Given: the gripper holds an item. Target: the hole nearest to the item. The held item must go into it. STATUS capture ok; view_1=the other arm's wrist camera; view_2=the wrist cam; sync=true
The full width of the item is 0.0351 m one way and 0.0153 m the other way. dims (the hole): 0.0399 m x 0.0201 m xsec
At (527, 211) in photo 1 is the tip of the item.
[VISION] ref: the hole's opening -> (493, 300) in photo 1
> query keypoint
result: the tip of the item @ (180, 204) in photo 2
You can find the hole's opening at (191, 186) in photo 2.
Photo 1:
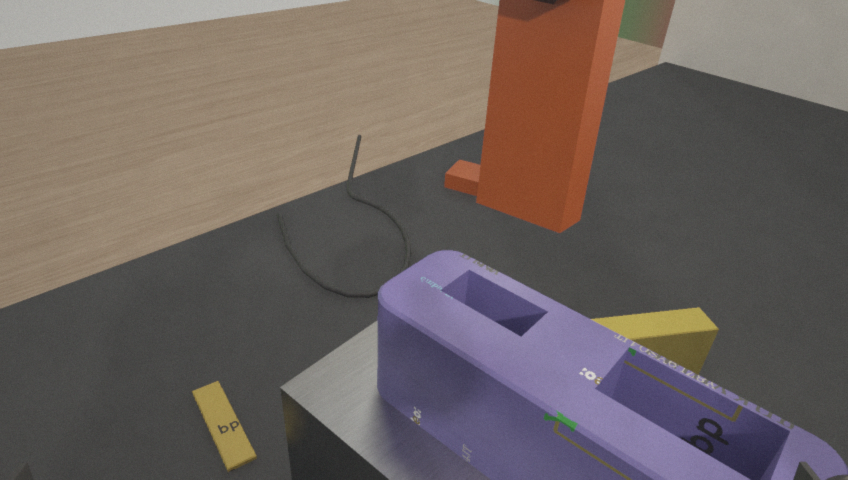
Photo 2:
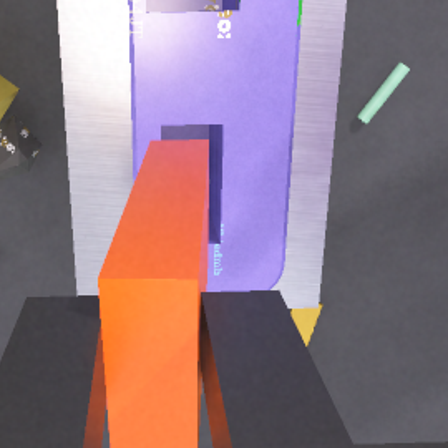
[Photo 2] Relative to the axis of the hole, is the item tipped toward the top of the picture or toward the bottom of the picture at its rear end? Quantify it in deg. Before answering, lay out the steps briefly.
Tip at (180, 204)
50 mm back along its center line: (167, 282)
If it were straight, that would be at (191, 266)
The difference has a component of 16.4 px toward the bottom of the picture
At about 4.51 px/mm, that's 16.4 / 4.51 = 3.6 mm
Its rear end leans asin(3.6 / 50) = 4° that way, so its tip points toward the top of the picture
=> Down, 4 degrees

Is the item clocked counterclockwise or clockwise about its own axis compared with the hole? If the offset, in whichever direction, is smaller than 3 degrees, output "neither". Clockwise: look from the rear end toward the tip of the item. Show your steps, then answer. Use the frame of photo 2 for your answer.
Across its tip, its midline runs from (152, 204) to (208, 204)
Matched to the hole, that would run from (152, 204) to (208, 205)
So it's rolled about 1° counterclockwise
=> neither

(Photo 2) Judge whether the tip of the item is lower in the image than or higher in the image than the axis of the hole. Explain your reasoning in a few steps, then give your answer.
Tip at (180, 204), hole at (191, 186)
Gap along the axis ≈ 42.4 mm
Pushed straight in, it lands at (174, 171)
Its miss has a component of 15.0 px toward the top of the picture
Scale that way ≈ 3.03 px/mm
Offset = 15.0 / 3.03 = 5.0 mm
=> Higher

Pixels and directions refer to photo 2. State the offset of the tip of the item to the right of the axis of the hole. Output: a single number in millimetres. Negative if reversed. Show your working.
Tip at (180, 204), hole at (191, 186)
Gap along the axis ≈ 42.4 mm
Pushed straight in, it lands at (174, 171)
Its miss has a component of 17.6 px left
Scale that way ≈ 3.03 px/mm
Offset = 17.6 / 3.03 = 5.8 mm
=> -5.8
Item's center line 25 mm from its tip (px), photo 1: (537, 146)
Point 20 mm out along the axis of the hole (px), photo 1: (499, 261)
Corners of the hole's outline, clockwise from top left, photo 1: (439, 290), (469, 269), (548, 311), (521, 336)
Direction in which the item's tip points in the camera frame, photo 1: [-0.06, 0.89, 0.45]
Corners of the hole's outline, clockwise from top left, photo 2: (160, 125), (223, 124), (220, 244), (162, 245)
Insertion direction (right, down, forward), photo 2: [0.00, -0.42, 0.91]
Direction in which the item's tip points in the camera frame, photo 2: [0.10, -0.49, 0.87]
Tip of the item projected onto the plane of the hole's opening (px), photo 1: (511, 299)

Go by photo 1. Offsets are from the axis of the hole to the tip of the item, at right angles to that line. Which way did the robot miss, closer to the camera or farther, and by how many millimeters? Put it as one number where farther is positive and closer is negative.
+2.6 mm

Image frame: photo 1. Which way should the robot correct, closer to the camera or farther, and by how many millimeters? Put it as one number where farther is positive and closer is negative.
-2.6 mm
